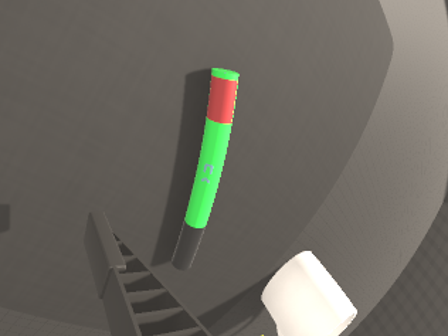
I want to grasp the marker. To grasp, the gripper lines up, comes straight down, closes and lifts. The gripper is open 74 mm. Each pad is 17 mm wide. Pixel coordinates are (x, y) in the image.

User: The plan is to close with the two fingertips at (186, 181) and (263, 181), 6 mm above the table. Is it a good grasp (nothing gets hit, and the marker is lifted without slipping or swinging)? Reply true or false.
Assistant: true
